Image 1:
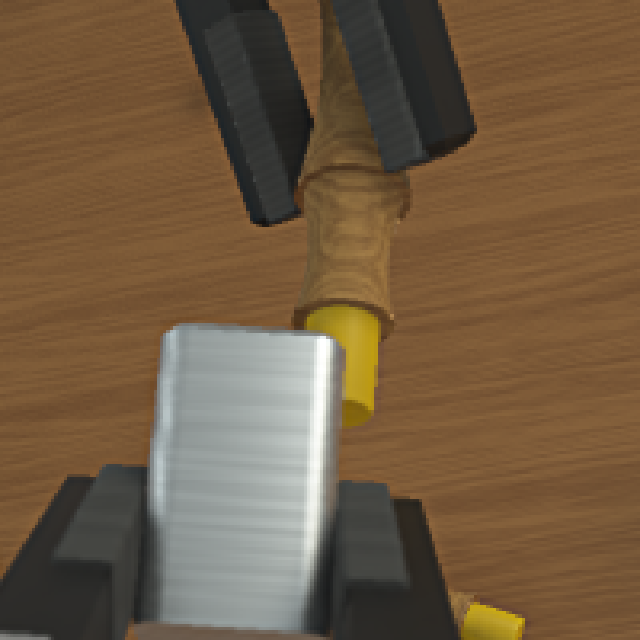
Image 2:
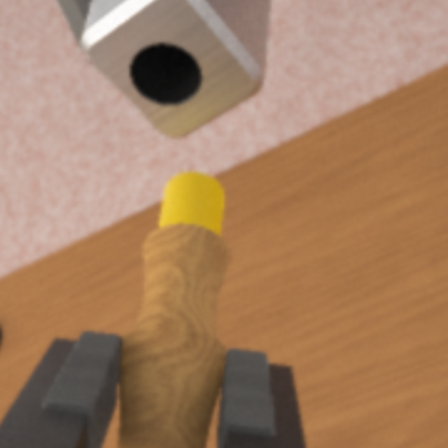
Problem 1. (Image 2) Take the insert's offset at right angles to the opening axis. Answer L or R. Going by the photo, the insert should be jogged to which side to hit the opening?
L
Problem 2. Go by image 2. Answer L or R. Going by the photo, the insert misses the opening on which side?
R
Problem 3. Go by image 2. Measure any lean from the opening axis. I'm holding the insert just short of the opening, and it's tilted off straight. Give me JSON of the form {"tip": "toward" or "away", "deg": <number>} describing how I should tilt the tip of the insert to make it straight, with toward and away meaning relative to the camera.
{"tip": "away", "deg": 2.0}
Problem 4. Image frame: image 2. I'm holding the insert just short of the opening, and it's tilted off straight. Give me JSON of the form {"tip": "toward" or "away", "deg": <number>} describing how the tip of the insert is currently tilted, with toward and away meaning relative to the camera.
{"tip": "toward", "deg": 2.0}
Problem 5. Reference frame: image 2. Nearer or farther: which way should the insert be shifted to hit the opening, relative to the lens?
Nearer
